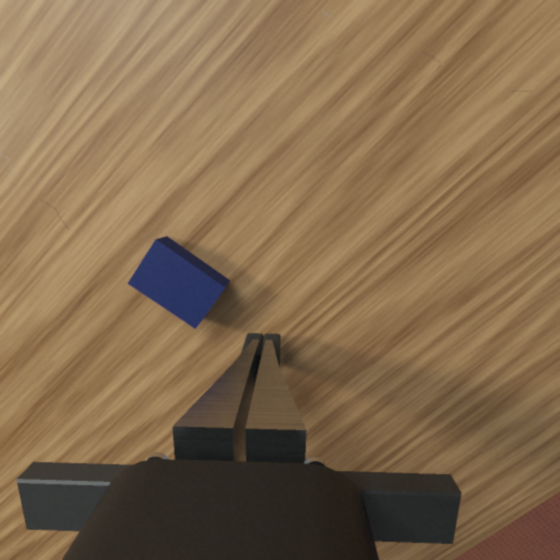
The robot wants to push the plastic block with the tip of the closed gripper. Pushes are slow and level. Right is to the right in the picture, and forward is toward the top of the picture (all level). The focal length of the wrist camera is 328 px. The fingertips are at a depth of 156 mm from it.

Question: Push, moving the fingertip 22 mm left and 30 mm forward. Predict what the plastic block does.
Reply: It slides, and turns counterclockwise by about 25° (seen from above).

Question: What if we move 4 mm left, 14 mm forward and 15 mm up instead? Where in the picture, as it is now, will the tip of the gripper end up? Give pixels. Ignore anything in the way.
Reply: [251, 332]
